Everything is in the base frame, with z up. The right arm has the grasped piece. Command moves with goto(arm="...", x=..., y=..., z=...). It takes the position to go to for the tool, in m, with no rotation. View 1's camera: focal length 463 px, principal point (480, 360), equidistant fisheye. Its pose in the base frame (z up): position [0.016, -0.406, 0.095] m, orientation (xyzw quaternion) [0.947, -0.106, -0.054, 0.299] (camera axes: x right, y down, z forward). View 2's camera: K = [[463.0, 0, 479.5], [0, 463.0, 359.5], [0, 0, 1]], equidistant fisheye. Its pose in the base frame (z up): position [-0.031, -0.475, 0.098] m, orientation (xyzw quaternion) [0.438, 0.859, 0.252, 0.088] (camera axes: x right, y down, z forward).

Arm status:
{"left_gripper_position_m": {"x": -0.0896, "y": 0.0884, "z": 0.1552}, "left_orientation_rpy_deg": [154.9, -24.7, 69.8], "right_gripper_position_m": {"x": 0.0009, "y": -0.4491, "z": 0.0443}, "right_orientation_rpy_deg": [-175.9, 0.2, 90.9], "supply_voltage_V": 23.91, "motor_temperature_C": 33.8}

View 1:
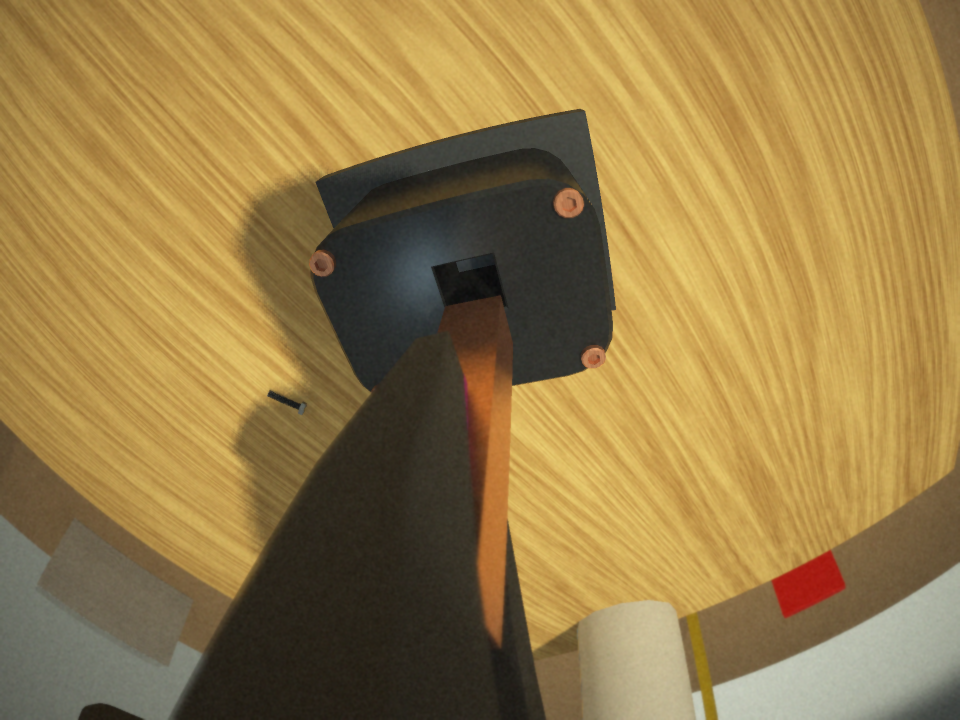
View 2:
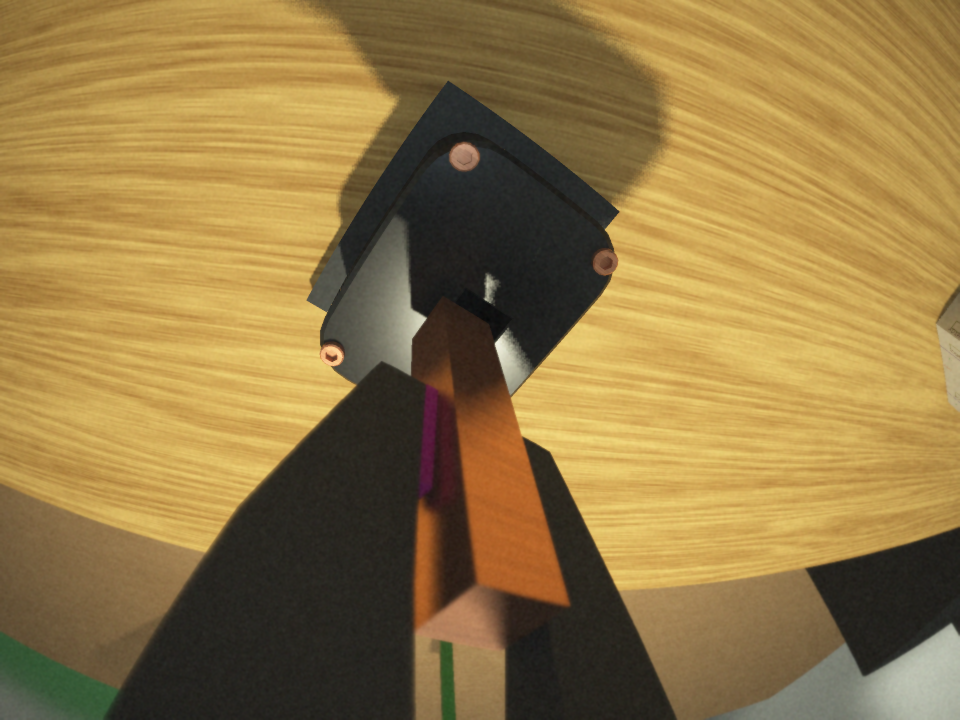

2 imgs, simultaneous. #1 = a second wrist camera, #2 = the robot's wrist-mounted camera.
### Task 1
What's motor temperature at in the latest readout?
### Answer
33.8 C
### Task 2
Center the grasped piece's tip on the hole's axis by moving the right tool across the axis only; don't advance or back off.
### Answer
goto(arm="right", x=0.0000, y=-0.4439, z=0.0443)
